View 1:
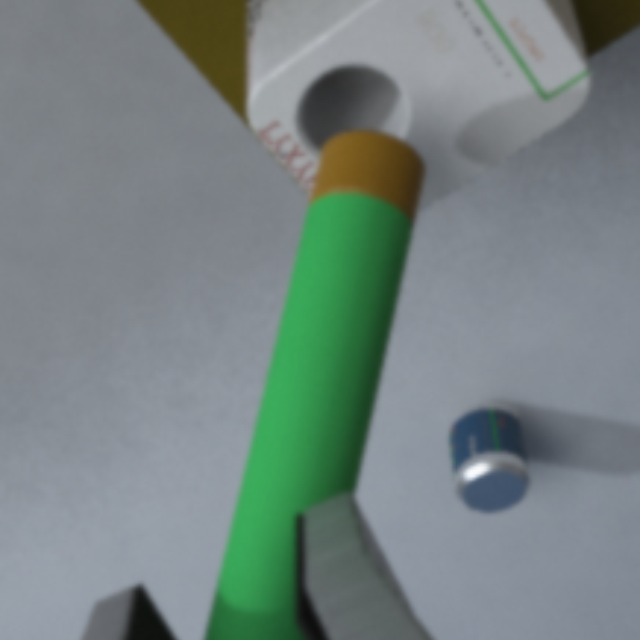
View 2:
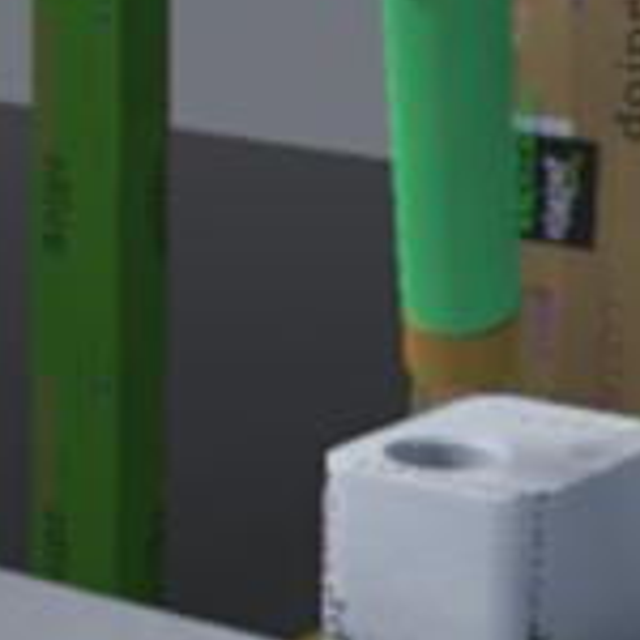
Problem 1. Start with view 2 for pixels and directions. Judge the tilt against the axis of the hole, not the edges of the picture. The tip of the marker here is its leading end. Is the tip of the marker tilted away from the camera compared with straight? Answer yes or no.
yes
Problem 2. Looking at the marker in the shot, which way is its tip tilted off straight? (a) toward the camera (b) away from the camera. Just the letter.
b
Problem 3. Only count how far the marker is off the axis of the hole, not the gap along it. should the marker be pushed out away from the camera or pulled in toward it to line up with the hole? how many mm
pulled in toward the camera, 2.3 mm
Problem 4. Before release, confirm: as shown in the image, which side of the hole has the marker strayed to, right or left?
Right
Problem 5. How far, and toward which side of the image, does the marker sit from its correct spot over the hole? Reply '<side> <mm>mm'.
right 2.1mm
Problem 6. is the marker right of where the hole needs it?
yes
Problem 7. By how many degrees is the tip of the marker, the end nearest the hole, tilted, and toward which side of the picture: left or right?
3.7° to the right
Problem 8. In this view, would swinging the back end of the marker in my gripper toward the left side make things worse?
Yes
